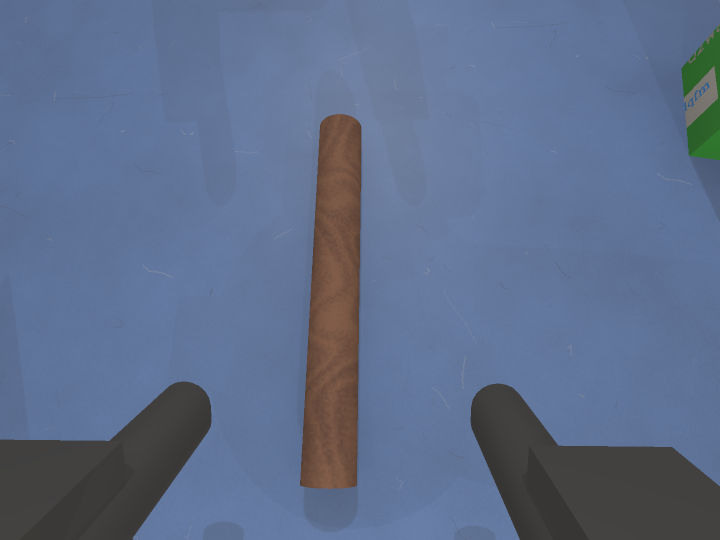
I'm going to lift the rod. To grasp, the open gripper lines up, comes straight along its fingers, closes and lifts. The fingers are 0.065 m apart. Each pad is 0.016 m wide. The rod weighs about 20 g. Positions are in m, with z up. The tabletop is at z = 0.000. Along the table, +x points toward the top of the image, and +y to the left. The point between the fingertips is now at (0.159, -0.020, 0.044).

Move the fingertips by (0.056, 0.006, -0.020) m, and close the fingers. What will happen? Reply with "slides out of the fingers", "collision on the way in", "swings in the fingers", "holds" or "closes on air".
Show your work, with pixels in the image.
Open fingertips: (234, 241) and (423, 240)
Their height above the table: 0.024 m
Way in: clear.
Between the pads: nothing. They close 0.002 m short of it.
Answer: closes on air

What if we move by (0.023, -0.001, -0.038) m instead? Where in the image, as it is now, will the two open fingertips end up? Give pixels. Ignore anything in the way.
(261, 348) and (444, 349)
